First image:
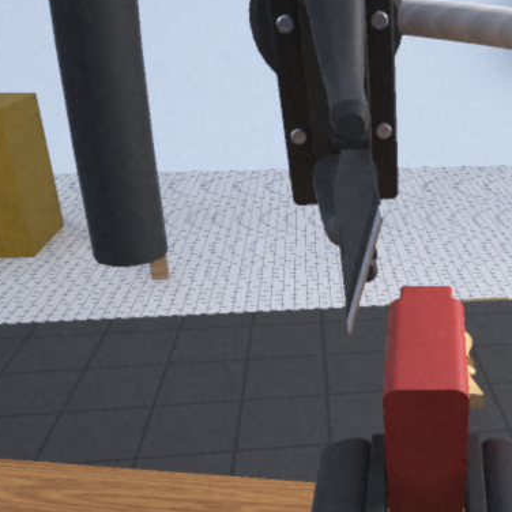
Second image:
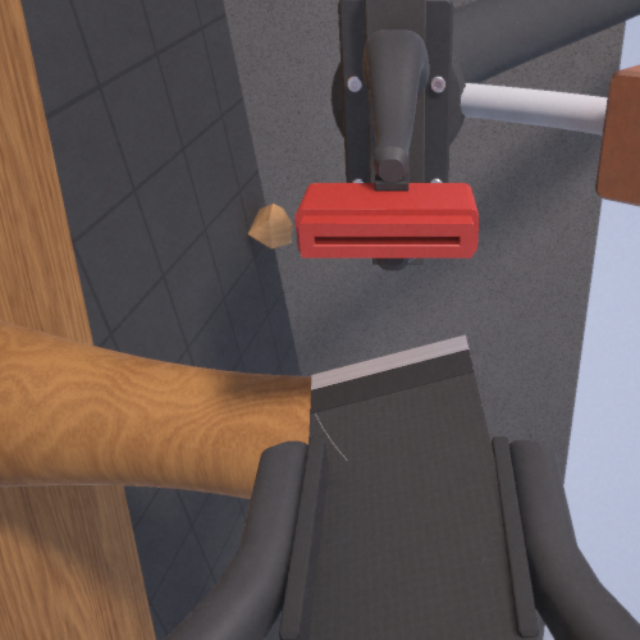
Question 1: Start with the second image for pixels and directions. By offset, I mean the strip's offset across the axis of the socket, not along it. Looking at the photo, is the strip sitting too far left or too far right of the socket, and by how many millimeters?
Too far right, 1.7 mm
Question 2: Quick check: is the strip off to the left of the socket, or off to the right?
It's off to the right.
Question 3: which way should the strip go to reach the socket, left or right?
left
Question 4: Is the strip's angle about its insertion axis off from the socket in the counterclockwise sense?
Yes.
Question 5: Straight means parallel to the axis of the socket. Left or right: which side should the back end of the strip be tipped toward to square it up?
Left
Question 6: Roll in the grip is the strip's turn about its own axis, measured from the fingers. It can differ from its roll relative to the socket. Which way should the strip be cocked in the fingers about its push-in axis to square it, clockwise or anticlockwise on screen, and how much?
clockwise, 15°
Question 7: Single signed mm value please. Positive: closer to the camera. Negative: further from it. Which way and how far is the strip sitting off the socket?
-11.9
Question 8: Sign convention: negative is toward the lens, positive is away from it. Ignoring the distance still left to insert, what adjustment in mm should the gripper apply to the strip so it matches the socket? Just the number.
-11.9
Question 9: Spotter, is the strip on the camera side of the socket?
No
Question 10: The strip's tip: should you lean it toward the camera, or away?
away
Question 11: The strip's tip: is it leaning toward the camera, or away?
toward
